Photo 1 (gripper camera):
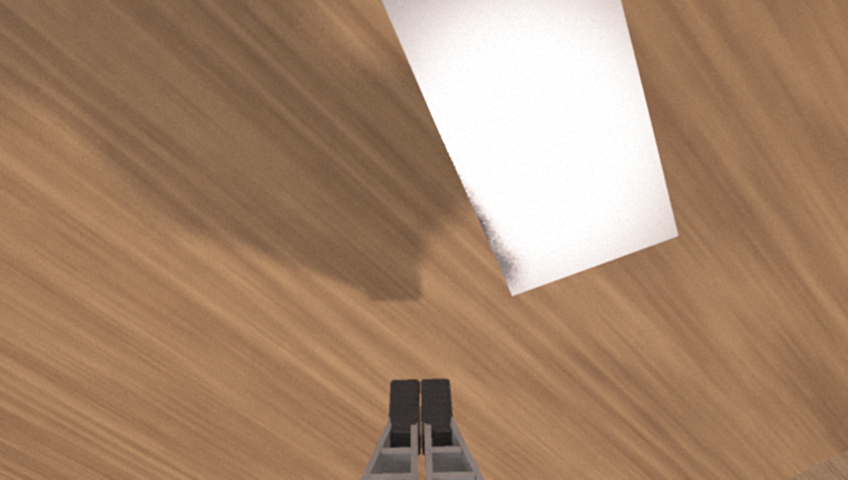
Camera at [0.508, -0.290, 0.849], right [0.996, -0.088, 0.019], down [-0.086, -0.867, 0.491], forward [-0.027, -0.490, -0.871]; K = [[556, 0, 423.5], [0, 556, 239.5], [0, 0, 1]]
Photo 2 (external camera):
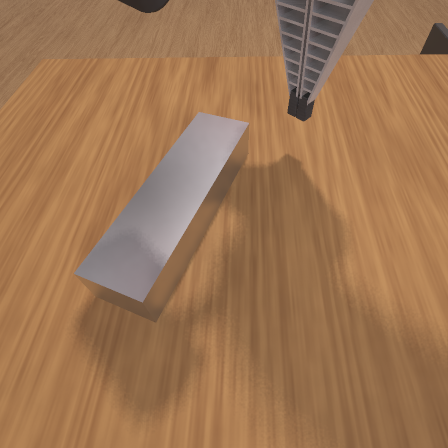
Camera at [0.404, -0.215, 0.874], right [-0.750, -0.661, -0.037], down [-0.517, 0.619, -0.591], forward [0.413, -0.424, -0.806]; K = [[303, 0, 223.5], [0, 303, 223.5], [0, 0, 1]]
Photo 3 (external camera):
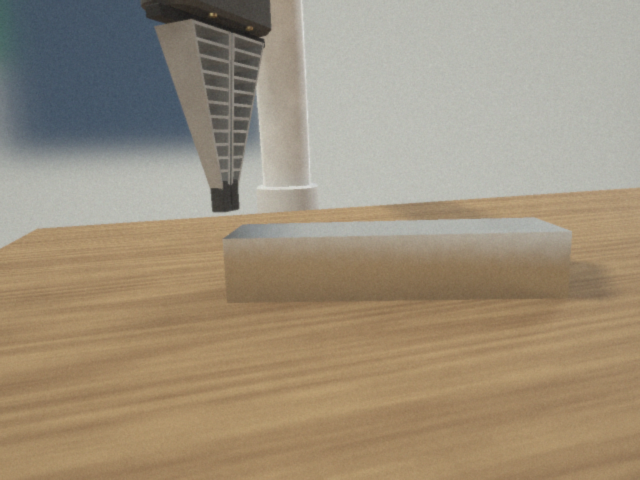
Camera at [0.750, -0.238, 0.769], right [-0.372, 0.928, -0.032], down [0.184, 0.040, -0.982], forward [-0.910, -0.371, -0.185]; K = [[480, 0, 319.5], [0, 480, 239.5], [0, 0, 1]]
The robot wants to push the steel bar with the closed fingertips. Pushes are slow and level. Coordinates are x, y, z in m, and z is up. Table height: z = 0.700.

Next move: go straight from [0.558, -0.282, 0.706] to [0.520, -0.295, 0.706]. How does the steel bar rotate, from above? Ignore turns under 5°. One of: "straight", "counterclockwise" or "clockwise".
straight
